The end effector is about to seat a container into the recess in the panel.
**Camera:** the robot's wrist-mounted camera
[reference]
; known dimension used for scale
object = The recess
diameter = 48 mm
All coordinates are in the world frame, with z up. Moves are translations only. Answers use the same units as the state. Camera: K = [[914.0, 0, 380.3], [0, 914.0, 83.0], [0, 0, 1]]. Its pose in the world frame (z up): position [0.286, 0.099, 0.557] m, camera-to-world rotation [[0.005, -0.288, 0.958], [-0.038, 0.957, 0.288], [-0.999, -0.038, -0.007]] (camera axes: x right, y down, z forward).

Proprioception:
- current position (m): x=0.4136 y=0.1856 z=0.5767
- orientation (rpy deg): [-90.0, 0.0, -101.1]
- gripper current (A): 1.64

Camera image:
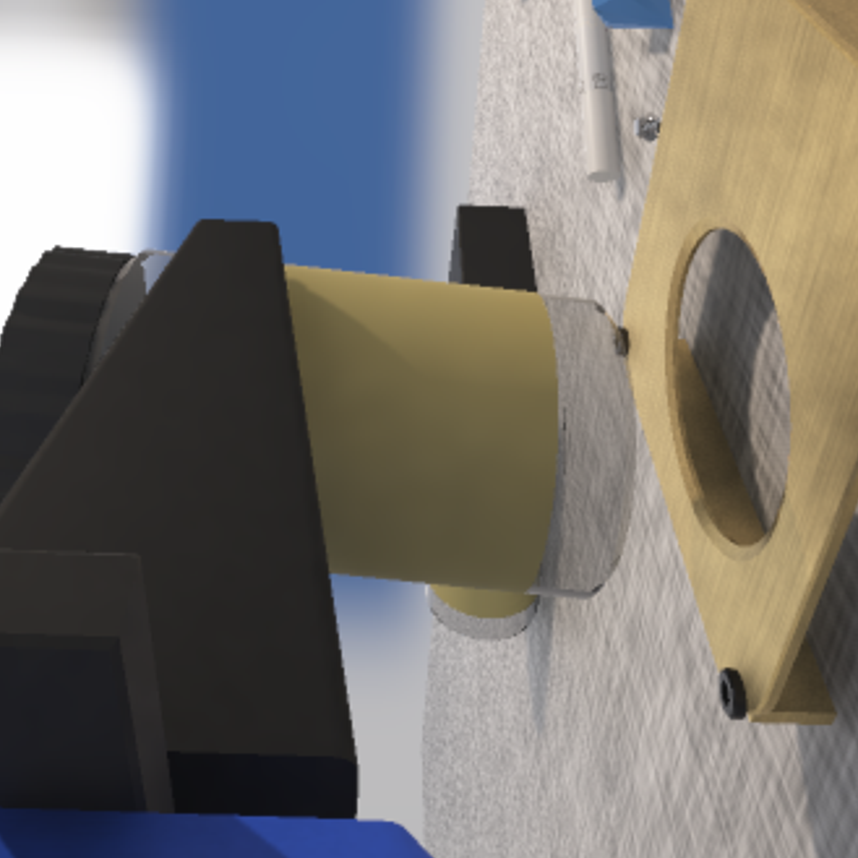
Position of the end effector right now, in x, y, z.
x=0.4136 y=0.1856 z=0.5767

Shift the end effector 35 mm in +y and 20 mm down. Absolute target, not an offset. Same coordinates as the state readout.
x=0.4136 y=0.2206 z=0.5567

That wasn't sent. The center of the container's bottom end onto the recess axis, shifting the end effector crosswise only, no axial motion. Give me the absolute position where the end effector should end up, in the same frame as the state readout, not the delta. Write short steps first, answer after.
Now at x=0.4136 y=0.1856 z=0.5767
Move by x=0.0066 y=-0.0077 z=0.0000
x: 0.4136 + 0.0066 = 0.4202
y: 0.1856 - 0.0077 = 0.1779
z: 0.5767 + 0.0000 = 0.5767
Answer: x=0.4202 y=0.1779 z=0.5767
